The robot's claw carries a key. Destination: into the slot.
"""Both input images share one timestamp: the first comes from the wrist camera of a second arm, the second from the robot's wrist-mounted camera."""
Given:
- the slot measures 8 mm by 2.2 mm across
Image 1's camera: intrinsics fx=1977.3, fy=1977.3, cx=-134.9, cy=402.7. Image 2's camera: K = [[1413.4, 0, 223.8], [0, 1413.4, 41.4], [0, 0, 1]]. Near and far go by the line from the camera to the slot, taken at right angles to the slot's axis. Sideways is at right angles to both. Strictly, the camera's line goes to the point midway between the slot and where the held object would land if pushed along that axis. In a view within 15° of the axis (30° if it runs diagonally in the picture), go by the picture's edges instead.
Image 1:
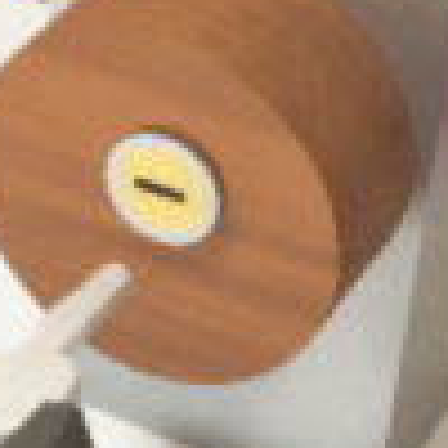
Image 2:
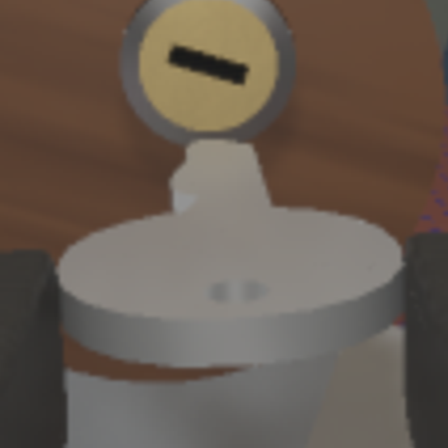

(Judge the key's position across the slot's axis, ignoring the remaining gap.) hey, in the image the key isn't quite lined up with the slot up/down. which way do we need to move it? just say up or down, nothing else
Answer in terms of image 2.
up
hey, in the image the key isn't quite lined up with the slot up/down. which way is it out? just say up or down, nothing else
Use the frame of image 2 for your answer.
down
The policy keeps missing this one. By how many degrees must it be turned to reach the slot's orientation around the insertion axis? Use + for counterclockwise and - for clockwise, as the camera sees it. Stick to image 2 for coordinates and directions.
-19.5°
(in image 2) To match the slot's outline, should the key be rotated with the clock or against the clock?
with
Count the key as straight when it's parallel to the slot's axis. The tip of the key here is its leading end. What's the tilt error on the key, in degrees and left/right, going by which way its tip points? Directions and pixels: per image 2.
3.2° left
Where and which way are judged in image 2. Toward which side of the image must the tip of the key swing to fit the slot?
Right
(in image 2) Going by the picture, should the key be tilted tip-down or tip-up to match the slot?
tip-up
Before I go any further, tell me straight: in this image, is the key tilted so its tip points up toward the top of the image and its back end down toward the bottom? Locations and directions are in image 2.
No
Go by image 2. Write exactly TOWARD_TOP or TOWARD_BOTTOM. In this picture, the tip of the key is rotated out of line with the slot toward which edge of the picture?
TOWARD_BOTTOM
